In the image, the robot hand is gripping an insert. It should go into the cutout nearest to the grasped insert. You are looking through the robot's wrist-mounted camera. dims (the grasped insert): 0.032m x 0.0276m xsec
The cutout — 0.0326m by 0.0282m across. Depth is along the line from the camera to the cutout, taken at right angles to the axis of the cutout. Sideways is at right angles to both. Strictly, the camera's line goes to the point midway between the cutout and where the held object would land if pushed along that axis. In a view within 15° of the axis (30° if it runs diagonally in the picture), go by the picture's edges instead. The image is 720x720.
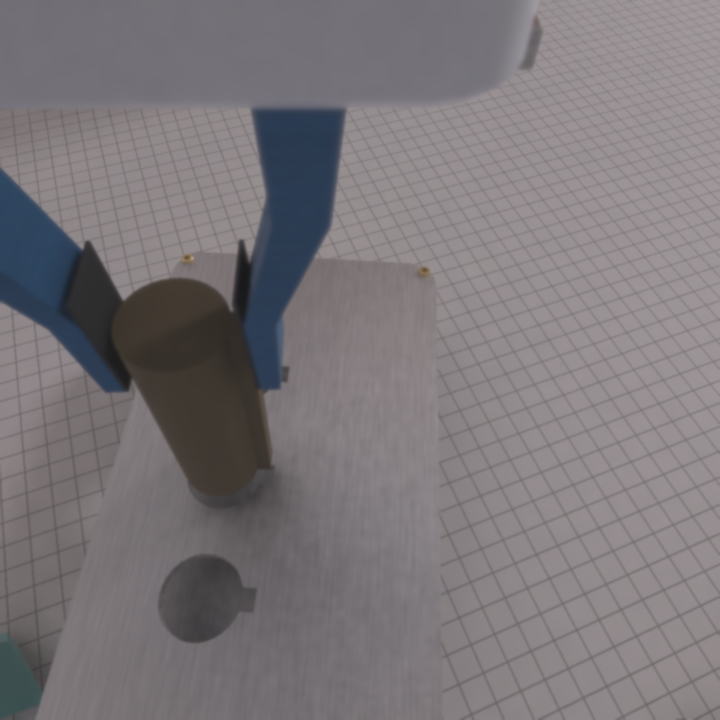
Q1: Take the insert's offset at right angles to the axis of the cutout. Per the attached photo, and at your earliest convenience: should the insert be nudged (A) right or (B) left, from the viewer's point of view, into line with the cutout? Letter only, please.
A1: B
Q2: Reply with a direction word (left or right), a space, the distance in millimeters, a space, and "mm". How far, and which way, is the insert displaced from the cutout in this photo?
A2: right 1.0 mm
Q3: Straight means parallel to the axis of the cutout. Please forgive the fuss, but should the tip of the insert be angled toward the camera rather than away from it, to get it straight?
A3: Yes
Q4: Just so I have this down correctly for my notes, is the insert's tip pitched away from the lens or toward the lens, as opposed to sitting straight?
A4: Away
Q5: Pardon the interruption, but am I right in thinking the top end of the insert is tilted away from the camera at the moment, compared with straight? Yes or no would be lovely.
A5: No
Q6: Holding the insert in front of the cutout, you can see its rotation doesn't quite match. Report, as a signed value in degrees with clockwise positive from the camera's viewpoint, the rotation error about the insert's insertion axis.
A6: -5 degrees
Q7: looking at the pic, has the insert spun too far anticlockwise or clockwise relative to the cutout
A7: anticlockwise
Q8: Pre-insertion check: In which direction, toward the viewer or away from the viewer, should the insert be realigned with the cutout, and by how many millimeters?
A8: Toward the viewer, 1.4 mm
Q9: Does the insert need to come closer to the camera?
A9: Yes.
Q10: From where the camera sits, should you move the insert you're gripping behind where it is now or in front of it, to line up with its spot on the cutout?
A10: In front
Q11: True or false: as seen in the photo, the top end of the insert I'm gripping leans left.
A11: False
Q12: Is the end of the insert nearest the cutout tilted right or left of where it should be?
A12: left
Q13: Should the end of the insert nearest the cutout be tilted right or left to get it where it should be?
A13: right
